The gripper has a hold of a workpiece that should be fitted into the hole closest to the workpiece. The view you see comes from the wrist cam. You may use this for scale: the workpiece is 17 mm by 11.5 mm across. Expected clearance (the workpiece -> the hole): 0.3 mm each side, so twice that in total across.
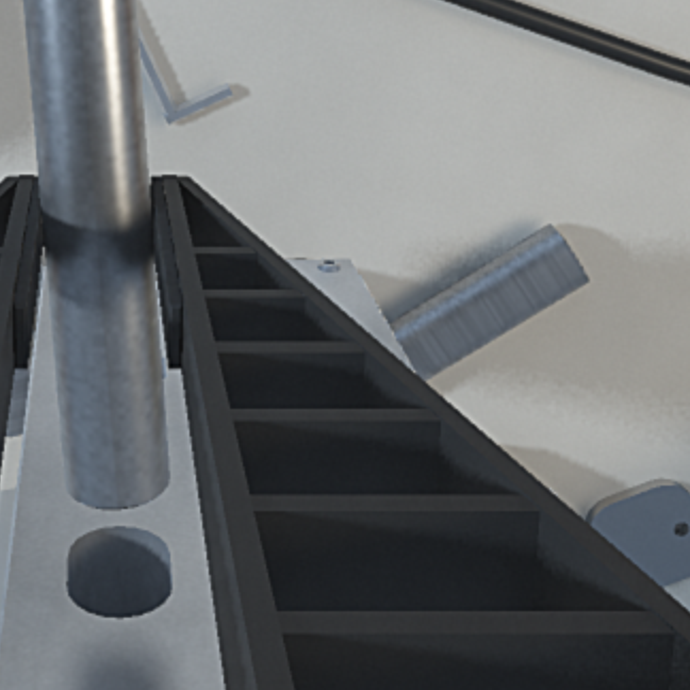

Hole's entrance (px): [119, 569]
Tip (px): [117, 471]
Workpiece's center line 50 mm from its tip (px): [82, 26]
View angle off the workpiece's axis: 62 deg
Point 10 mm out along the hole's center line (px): [117, 490]
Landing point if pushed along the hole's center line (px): [119, 583]
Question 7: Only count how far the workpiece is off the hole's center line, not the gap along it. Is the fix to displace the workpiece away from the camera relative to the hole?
Yes
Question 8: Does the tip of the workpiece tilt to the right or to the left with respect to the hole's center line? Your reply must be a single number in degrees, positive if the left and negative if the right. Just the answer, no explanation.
-3
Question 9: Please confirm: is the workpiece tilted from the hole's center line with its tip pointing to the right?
Yes
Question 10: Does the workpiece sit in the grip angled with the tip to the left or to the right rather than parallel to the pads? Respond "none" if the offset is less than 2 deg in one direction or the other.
Right
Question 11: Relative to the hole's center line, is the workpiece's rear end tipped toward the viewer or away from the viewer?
Away
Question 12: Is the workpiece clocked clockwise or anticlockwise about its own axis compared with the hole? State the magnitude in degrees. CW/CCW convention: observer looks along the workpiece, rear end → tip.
0 deg
